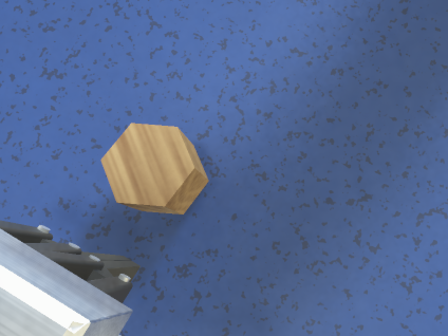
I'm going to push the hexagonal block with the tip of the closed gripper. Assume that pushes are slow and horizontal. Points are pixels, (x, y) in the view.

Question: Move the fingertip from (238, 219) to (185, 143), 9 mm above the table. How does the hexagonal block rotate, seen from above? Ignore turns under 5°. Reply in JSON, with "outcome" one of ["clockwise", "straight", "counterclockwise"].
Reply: {"outcome": "counterclockwise"}
